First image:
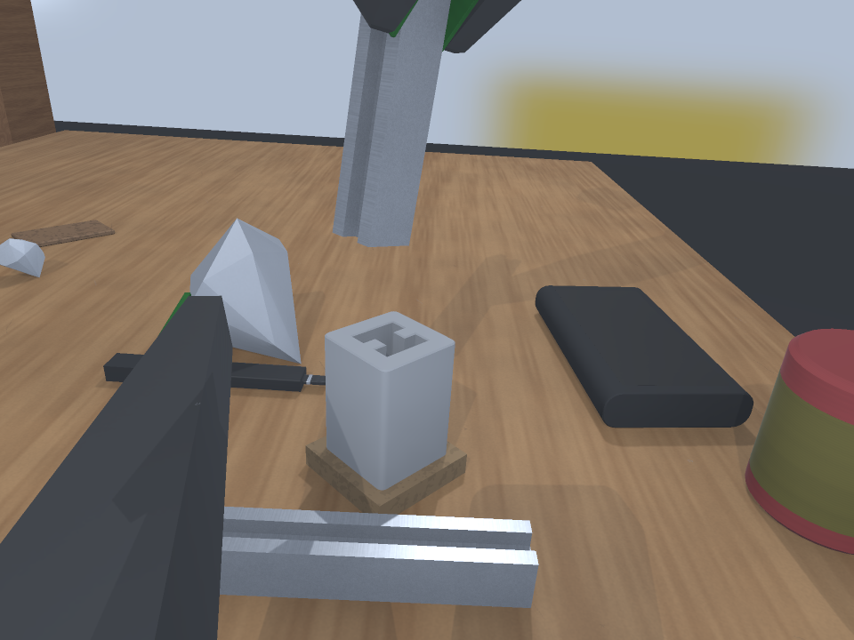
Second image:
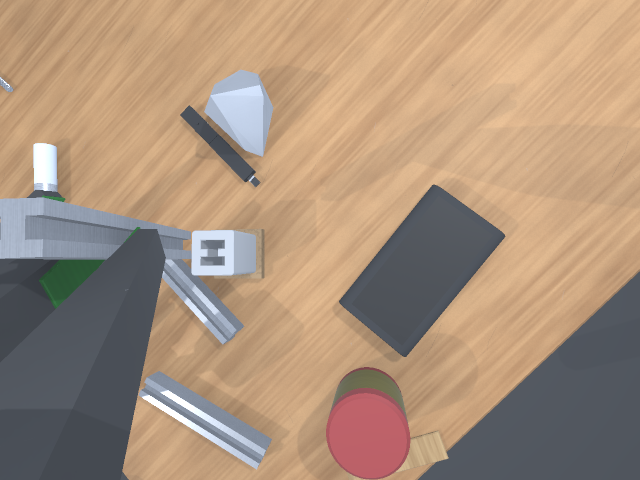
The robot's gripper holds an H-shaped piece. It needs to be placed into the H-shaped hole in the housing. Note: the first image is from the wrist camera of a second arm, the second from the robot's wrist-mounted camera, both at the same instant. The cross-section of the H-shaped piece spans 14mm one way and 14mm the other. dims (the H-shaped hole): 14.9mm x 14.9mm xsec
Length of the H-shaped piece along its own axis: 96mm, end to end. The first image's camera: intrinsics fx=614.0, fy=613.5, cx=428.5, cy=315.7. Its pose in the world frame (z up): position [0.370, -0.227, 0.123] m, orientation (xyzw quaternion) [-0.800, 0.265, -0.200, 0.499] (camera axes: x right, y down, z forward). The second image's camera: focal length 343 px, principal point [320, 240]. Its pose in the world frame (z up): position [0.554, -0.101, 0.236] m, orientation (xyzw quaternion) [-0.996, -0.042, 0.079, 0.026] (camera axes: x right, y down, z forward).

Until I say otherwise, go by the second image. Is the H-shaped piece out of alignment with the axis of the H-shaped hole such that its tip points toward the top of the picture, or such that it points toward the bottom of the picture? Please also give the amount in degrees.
0.6° down

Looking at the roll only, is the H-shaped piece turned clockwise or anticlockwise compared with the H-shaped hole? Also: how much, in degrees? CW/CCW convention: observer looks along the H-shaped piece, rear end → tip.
1.5° anticlockwise

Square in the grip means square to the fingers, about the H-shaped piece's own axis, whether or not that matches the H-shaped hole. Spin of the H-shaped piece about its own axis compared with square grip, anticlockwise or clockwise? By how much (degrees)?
1.5° anticlockwise

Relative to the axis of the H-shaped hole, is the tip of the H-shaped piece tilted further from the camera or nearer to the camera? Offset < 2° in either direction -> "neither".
Further

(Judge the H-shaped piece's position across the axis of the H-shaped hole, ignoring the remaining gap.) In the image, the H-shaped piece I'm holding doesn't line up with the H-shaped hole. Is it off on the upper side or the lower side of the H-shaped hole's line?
upper

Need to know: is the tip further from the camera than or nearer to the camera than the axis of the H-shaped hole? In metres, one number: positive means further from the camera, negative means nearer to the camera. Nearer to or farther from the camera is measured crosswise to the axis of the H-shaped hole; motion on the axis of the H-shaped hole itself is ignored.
0.0051

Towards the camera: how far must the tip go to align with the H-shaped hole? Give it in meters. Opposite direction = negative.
0.0051
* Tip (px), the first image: [370, 239]
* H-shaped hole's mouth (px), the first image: [390, 337]
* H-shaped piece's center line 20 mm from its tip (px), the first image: [382, 159]
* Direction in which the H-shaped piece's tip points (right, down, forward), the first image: [-0.18, 0.94, 0.31]
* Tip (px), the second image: [177, 245]
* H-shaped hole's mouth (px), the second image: [212, 252]
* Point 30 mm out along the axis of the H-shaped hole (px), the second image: [184, 251]
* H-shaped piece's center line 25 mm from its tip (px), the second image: [154, 243]
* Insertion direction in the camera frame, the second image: [0.15, 0.06, 0.99]
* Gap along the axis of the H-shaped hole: 0.0286 m
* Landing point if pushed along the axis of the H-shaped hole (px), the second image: [204, 247]
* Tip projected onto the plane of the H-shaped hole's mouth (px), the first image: [369, 338]
